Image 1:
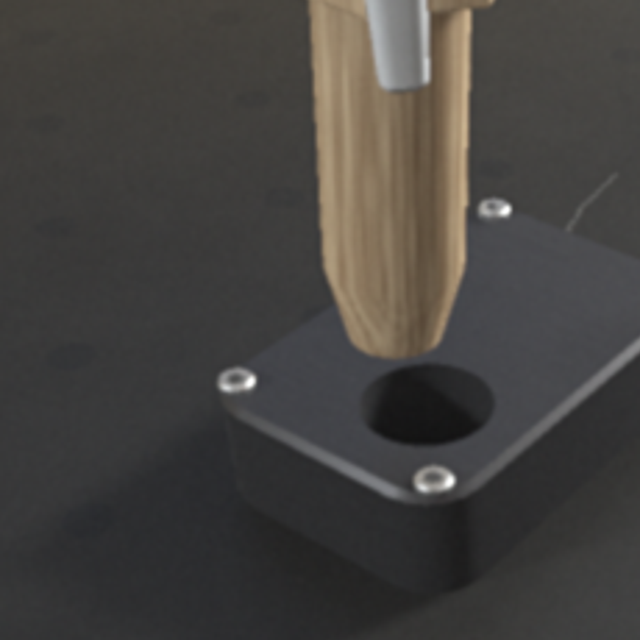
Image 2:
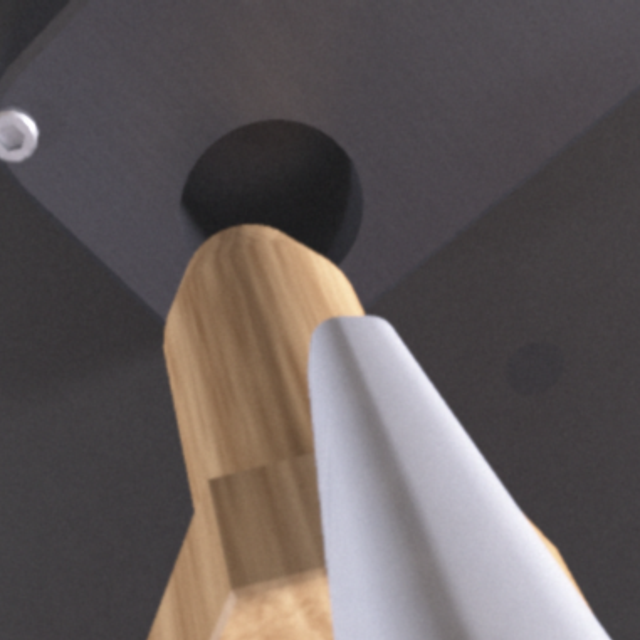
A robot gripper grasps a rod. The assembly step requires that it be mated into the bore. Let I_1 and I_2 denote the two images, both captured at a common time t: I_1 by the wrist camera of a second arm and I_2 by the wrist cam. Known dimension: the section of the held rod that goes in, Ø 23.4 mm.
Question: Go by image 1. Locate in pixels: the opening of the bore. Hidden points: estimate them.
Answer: [427, 403]

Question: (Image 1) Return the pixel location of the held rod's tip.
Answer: [395, 332]

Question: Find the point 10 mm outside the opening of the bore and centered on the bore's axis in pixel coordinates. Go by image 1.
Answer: [424, 359]

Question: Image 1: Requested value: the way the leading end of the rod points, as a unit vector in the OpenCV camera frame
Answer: [-0.08, 0.73, 0.68]

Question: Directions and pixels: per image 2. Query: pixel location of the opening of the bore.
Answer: [271, 213]

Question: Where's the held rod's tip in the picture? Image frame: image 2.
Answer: [246, 285]

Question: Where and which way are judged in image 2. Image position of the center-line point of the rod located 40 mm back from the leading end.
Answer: [302, 459]

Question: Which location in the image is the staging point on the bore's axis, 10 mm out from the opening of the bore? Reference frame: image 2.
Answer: [279, 244]

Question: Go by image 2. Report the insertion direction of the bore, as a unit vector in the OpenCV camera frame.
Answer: [-0.06, -0.65, 0.76]

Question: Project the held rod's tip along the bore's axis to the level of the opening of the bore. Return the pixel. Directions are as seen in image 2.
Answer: [235, 227]

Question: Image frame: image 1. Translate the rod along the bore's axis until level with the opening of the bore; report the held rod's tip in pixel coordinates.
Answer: [401, 412]

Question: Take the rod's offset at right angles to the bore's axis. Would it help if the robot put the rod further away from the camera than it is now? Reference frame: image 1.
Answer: Yes

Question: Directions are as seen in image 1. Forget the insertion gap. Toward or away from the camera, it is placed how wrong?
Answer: Too much toward the camera

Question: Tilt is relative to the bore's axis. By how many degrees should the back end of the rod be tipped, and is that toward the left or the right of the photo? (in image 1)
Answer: 3°, toward the left.

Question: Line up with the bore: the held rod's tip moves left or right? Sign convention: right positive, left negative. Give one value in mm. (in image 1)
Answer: +5

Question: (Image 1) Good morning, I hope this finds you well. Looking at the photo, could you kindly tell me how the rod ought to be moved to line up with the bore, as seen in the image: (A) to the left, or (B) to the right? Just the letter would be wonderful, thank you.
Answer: B

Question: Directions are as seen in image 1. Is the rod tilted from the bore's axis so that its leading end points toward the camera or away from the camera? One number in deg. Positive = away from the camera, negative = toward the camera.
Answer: -1

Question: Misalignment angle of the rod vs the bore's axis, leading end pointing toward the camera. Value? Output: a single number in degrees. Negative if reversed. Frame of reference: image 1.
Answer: +1
